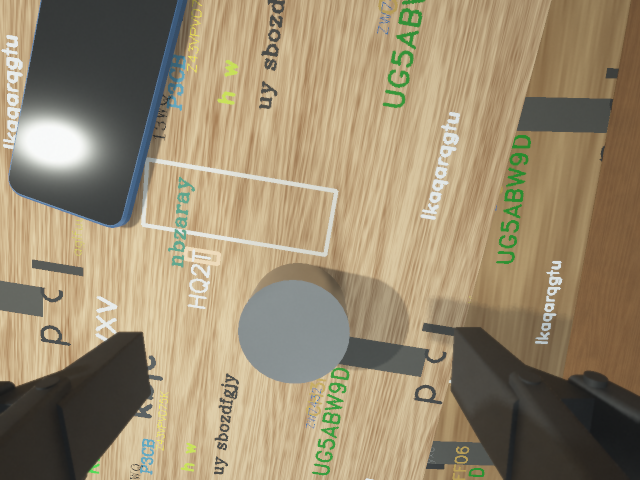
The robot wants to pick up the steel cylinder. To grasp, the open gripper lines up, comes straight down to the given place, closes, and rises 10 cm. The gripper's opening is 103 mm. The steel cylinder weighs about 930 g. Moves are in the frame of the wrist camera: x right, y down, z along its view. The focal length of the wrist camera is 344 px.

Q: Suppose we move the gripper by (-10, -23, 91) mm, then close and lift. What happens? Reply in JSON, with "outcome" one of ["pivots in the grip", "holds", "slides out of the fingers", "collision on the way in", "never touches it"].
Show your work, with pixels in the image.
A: Open fingertips: (206, 271) and (377, 268)
Their height above the table: 21 mm
Way in: clear.
The fingers overlap it by 15 mm from their tips.
They meet a corner or a slope.
That's too steep for friction to hold.
Answer: {"outcome": "slides out of the fingers"}

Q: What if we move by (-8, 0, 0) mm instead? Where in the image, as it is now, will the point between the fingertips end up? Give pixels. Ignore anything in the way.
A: (273, 362)

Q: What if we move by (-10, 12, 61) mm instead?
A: (286, 343)
